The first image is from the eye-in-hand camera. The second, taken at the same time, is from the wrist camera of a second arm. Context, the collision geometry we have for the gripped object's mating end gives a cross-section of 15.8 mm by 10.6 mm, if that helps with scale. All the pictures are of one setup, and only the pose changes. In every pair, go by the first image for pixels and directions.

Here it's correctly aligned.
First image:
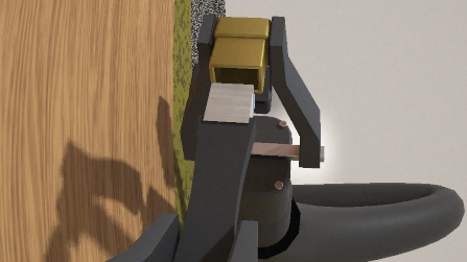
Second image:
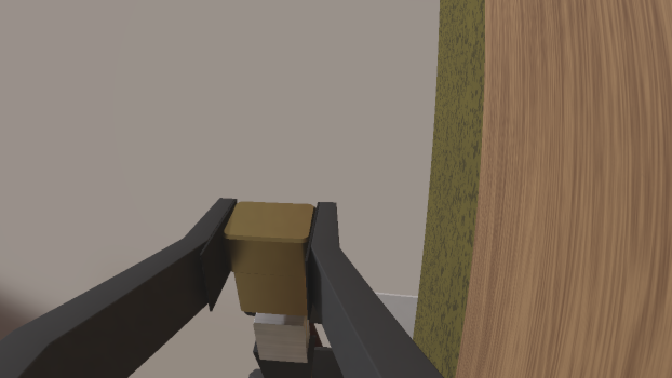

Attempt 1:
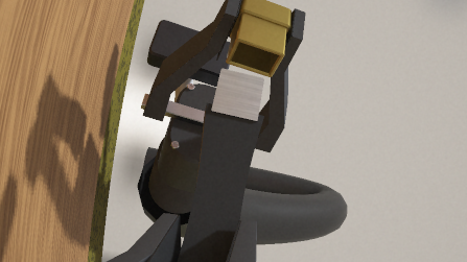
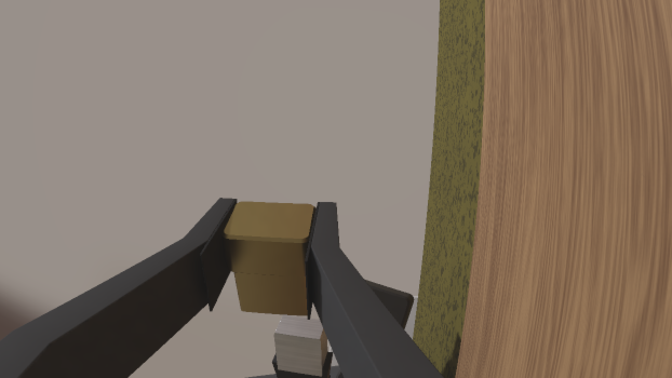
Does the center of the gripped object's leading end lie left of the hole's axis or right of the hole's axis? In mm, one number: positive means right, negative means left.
-3.8
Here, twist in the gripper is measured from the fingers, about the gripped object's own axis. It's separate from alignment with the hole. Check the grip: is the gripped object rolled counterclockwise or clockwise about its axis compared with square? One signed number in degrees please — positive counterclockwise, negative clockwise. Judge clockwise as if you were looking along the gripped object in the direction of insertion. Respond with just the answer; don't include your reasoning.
-14.3
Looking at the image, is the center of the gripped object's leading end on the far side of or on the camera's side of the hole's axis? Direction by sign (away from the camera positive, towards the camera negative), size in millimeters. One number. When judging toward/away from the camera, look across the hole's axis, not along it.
-6.1
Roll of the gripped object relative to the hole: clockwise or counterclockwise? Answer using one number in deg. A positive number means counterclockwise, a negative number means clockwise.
7.3
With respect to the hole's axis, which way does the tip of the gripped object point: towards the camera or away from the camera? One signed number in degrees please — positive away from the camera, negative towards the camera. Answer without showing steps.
-5.8

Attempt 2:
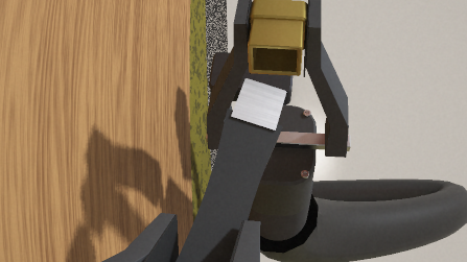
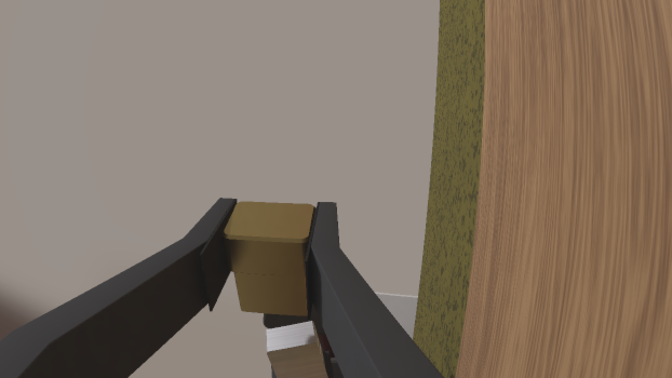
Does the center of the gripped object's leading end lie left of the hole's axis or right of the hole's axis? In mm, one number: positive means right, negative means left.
-2.8
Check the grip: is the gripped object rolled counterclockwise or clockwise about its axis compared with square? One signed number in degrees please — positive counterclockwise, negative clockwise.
-11.9
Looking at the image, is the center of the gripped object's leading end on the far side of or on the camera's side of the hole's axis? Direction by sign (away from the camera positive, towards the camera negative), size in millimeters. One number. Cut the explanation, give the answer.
5.1
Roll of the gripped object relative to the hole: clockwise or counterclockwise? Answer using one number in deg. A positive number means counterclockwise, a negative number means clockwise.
-12.0
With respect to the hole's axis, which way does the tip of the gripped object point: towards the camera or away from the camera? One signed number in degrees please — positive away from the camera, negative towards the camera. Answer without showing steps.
-2.6

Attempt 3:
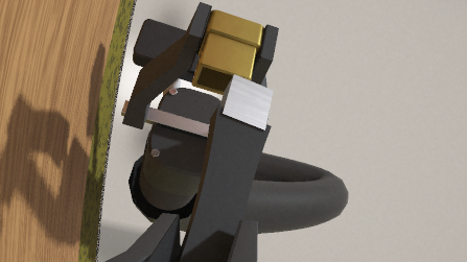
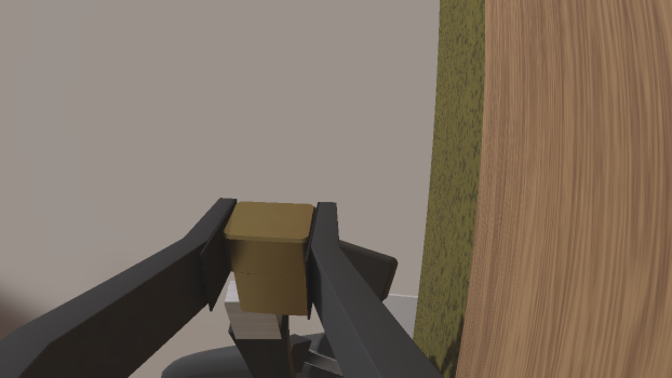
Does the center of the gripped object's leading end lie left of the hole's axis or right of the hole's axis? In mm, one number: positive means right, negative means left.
11.1
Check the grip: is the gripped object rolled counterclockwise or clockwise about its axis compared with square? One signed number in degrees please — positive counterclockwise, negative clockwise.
-24.7
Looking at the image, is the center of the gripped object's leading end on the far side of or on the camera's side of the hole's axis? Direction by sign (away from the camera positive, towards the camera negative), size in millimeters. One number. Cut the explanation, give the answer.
-3.6
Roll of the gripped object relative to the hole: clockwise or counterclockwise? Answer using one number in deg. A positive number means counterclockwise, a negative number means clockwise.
-3.5
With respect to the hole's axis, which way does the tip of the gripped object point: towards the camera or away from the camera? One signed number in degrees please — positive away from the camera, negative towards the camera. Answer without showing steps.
2.4

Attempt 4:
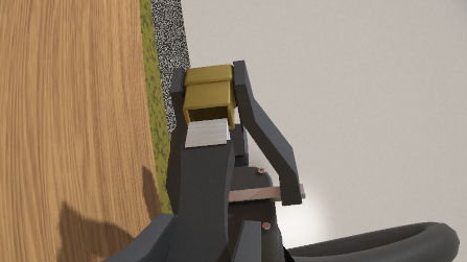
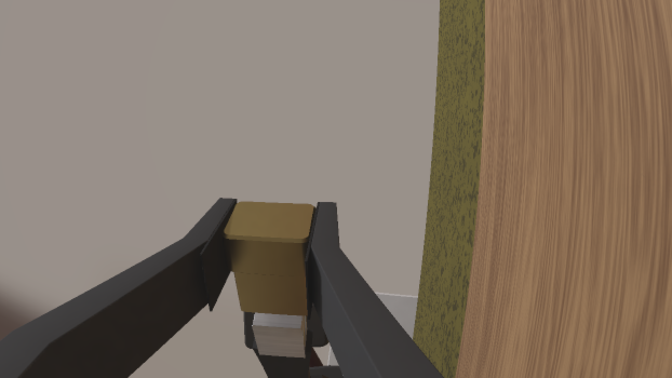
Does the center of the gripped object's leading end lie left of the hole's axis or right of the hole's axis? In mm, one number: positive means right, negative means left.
0.7
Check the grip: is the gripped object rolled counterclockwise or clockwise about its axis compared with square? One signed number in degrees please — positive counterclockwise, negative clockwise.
5.6
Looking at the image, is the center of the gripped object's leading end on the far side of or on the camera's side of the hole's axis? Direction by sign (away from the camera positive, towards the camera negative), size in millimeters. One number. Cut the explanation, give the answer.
-2.0
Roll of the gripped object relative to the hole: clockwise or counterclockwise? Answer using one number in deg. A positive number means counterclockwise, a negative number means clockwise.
-0.8
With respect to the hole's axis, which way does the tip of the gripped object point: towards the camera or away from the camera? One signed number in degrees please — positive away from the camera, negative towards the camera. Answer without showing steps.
8.5
